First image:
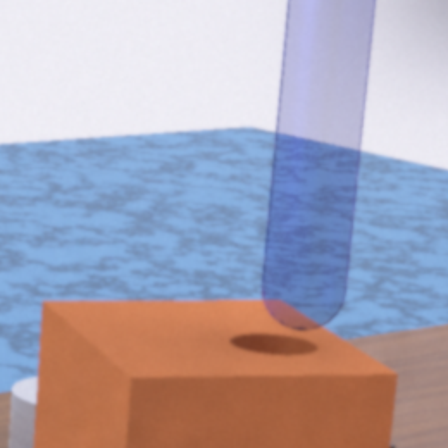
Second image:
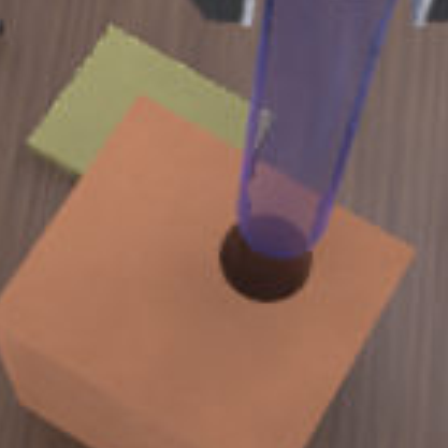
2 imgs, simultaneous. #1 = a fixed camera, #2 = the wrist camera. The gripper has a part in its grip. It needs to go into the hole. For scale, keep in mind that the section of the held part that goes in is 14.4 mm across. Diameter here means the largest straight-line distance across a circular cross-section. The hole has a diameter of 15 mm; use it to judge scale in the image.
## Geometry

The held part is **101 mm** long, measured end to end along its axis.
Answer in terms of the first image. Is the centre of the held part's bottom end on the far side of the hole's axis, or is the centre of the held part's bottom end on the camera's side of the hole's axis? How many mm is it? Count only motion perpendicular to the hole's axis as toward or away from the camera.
far side, 2.3 mm
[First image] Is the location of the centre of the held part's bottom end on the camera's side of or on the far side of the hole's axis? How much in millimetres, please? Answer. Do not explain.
far side, 2.3 mm
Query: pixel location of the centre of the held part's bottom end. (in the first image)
[299, 328]
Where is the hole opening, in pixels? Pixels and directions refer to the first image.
[273, 344]
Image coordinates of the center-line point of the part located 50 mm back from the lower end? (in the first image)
[328, 32]
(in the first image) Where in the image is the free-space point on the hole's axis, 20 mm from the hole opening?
[284, 228]
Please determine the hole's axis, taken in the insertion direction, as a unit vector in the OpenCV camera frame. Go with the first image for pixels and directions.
[-0.06, 0.96, 0.28]
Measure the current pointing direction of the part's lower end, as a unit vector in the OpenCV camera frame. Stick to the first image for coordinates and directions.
[-0.06, 0.96, 0.26]
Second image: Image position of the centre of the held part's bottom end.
[279, 227]
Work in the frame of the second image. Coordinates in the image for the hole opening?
[266, 257]
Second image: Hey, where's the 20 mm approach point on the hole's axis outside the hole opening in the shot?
[277, 215]
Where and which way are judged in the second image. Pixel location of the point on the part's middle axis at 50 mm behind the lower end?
[309, 88]
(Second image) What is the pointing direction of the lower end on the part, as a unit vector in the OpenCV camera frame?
[-0.01, 0.39, 0.92]
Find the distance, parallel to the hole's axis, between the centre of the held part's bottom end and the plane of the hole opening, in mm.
2.5 mm
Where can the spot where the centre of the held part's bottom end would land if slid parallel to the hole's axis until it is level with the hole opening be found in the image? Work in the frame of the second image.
[277, 232]
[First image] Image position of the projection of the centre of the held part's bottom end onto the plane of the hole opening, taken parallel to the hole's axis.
[298, 343]
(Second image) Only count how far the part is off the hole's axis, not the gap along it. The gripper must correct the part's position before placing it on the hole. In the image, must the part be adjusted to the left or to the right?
To the left
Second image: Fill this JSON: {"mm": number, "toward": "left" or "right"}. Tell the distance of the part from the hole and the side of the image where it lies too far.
{"mm": 0.8, "toward": "right"}
